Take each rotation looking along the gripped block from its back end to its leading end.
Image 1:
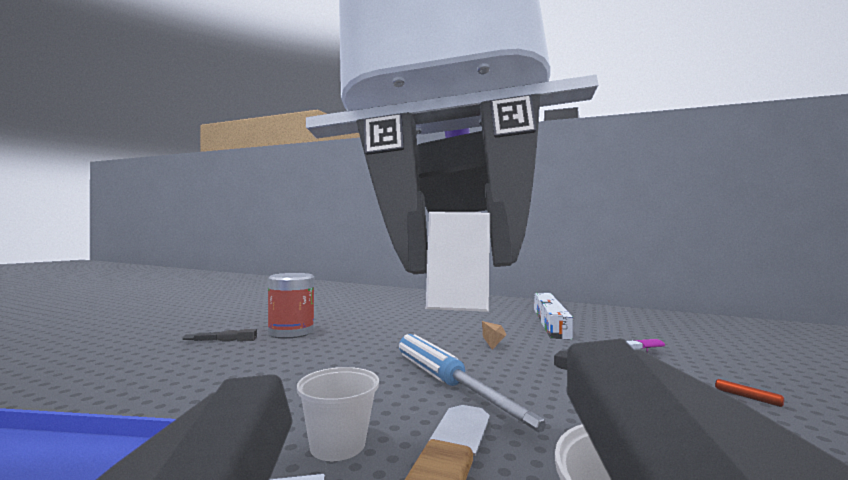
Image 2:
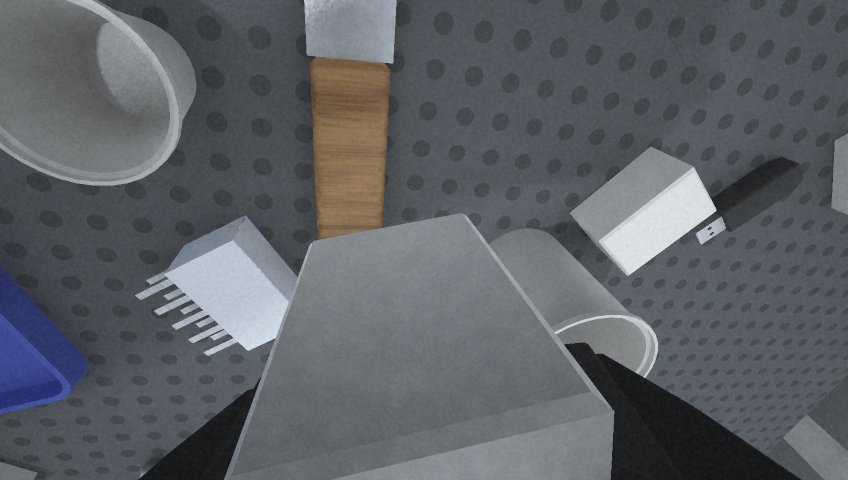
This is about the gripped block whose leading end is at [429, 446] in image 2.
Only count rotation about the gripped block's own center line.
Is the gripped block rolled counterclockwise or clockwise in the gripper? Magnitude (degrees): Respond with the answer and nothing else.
Counterclockwise, 7°

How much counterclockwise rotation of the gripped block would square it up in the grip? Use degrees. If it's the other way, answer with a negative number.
-7
